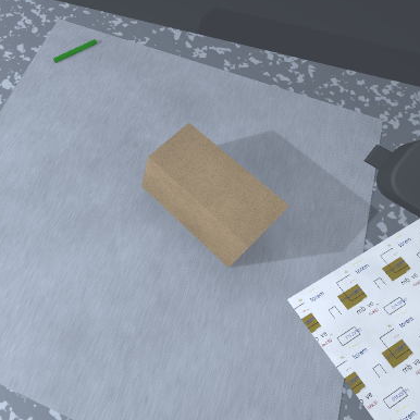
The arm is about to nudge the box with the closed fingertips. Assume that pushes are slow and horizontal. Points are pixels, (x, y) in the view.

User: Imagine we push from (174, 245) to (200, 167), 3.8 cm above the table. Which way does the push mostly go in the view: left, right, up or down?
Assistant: up

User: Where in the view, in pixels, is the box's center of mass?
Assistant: (208, 195)

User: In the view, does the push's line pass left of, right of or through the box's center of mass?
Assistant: Left of it

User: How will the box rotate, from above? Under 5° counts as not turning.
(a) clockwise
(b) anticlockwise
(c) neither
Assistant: a
